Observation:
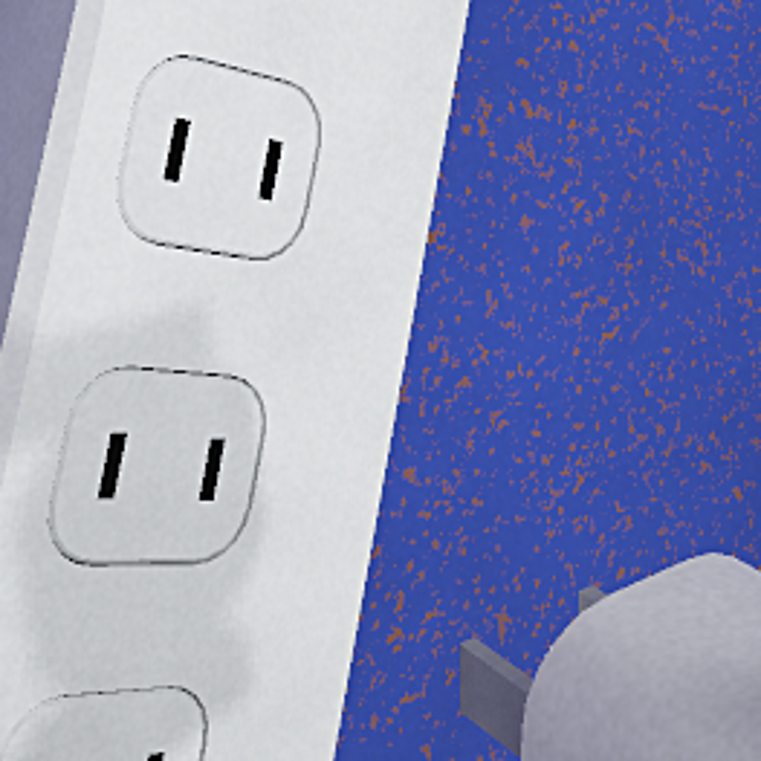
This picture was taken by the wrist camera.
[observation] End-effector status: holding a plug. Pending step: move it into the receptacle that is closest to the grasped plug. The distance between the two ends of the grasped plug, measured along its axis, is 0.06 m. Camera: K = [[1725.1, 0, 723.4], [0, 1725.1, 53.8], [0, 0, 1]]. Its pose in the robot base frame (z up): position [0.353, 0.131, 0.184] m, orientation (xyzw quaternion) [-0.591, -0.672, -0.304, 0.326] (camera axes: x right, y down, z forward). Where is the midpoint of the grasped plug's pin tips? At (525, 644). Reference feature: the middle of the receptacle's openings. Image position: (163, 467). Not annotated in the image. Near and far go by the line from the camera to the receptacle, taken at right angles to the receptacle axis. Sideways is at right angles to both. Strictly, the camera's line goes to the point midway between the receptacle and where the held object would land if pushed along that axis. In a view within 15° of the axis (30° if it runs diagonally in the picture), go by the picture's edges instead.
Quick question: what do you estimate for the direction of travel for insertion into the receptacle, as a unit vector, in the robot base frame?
[0.00, 0.00, -1.00]
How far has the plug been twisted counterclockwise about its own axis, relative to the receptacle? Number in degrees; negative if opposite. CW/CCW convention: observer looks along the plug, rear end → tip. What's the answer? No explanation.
21.4
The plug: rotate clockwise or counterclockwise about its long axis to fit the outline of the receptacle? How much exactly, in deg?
21.4° clockwise
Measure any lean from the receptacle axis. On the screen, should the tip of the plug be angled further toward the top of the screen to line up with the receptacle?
No
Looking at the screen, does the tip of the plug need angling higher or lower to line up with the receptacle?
Lower
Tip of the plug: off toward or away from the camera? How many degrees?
Away, 3.8°
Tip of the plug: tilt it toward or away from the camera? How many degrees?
Toward, 3.8°
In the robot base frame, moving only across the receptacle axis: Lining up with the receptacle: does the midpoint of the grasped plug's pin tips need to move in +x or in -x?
-x
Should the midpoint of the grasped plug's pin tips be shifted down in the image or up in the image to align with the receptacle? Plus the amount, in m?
0.006 m up
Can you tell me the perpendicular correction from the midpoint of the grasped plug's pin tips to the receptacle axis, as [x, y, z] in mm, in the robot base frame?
[-5.7, 1.9, 0.0]
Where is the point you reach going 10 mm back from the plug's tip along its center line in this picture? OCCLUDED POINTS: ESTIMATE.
(599, 696)
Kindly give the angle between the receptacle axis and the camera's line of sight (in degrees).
37.4
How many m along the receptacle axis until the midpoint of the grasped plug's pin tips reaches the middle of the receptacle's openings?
0.056 m
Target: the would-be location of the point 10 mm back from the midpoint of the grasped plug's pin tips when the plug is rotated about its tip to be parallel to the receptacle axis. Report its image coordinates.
(613, 672)
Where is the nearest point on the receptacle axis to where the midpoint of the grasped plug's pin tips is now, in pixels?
(546, 574)
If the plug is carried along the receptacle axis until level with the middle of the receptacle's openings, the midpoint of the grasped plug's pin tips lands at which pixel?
(141, 523)
